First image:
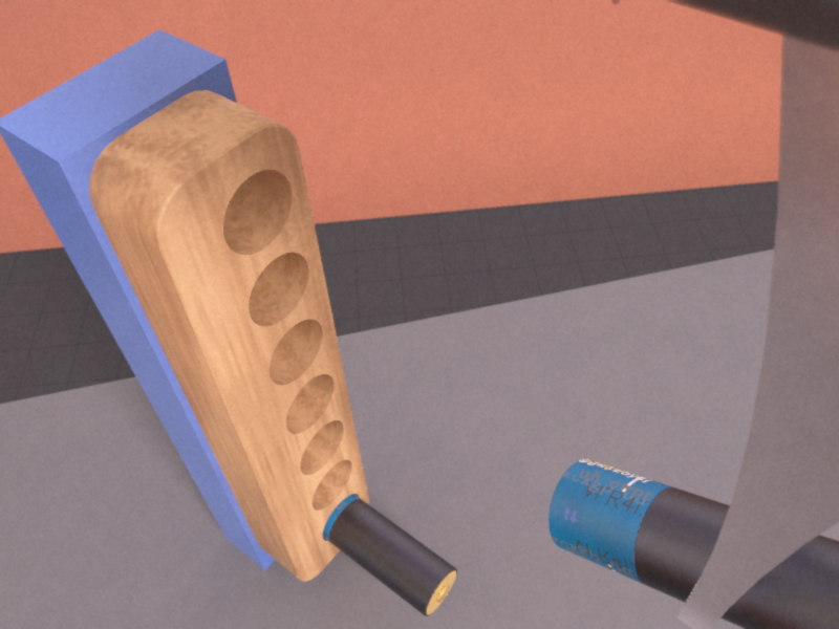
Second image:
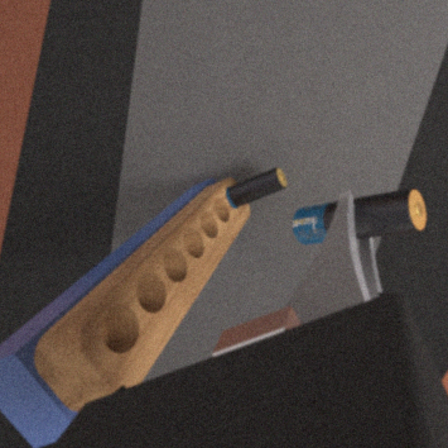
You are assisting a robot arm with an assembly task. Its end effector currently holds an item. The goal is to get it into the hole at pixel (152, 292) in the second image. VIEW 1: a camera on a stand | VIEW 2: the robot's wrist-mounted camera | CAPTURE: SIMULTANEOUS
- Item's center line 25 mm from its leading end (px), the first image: [676, 542]
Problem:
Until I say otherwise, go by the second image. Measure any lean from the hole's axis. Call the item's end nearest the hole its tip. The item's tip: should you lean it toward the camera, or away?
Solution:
toward
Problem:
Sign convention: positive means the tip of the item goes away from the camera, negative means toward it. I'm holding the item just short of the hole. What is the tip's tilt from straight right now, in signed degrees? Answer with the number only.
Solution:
23
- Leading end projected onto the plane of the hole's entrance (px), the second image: [163, 281]
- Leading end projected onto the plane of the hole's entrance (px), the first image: [285, 319]
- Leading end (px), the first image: [575, 503]
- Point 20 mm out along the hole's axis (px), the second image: [182, 280]
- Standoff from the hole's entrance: 93.1 mm
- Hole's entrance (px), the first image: [279, 289]
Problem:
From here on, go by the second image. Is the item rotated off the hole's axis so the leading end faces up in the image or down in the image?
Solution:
Up
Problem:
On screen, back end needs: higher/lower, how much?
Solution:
Higher, 10°
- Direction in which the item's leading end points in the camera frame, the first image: [-0.68, -0.14, 0.72]
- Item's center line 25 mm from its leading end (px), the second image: [340, 220]
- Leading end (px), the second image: [304, 225]
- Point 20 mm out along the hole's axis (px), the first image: [334, 323]
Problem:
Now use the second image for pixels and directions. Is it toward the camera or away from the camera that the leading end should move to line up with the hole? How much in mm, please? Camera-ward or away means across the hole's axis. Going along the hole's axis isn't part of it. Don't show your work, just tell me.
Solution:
11.2 mm toward
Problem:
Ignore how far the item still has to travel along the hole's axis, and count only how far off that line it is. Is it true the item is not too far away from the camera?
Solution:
No
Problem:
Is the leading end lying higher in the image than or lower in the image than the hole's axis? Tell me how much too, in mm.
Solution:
3.6 mm higher
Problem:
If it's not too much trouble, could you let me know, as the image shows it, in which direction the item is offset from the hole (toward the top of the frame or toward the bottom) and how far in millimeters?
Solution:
Toward the top of the frame, 3.6 mm
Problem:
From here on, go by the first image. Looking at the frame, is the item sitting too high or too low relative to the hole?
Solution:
Too low
